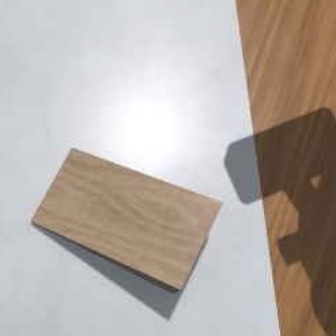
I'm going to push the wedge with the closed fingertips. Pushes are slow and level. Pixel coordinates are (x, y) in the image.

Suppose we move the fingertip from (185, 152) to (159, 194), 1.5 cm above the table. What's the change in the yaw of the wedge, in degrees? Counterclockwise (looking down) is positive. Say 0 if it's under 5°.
0
